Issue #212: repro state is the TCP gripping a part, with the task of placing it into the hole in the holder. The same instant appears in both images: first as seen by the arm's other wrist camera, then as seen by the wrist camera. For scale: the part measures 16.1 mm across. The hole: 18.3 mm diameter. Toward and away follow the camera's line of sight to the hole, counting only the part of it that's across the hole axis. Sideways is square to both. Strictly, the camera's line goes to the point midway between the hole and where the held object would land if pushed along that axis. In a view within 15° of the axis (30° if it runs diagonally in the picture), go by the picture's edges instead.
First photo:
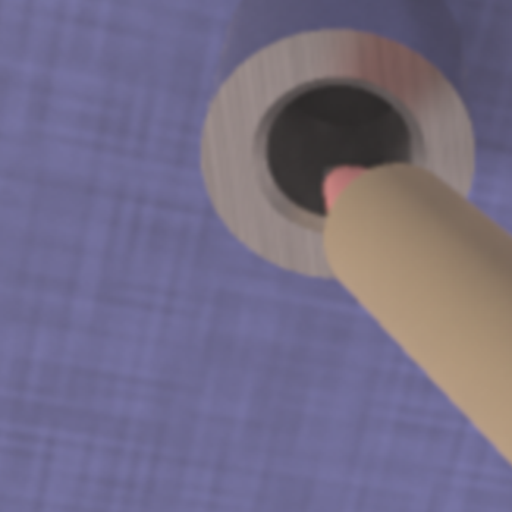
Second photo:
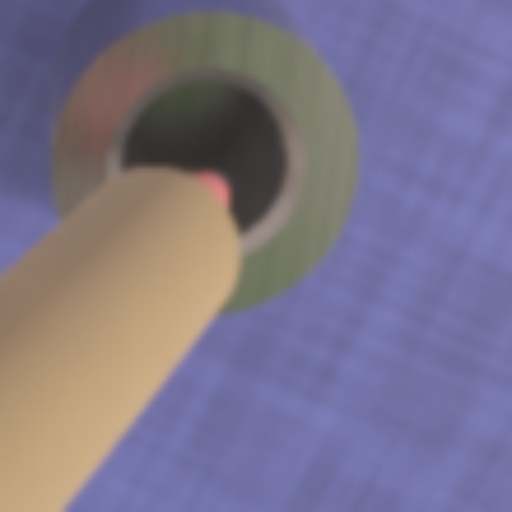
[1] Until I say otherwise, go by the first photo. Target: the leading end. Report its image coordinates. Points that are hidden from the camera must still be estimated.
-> (329, 172)

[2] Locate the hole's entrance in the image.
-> (339, 157)

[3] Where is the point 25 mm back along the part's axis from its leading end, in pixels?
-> (393, 231)

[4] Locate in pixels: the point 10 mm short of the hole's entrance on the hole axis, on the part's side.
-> (338, 186)

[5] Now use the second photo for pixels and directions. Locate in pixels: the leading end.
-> (220, 179)

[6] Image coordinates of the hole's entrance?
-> (206, 166)

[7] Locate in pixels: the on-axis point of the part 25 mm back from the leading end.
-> (157, 250)

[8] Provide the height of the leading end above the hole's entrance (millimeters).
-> 5.0

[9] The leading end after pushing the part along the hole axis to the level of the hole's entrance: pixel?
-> (216, 168)

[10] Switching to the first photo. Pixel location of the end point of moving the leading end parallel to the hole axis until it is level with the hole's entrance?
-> (330, 157)

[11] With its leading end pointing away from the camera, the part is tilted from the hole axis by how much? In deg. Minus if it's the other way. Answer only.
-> 6

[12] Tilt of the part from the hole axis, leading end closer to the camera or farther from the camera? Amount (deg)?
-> 6 deg farther

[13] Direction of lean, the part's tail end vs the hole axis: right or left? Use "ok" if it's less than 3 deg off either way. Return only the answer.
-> Right

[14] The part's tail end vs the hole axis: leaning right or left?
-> Right

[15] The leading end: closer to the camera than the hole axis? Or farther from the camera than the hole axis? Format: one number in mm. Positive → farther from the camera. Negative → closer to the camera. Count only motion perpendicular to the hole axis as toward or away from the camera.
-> 0.2

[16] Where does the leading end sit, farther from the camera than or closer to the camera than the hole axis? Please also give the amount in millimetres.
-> 0.2 mm farther

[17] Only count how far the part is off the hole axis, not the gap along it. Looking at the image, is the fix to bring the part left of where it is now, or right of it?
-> The fix is to bring it right.
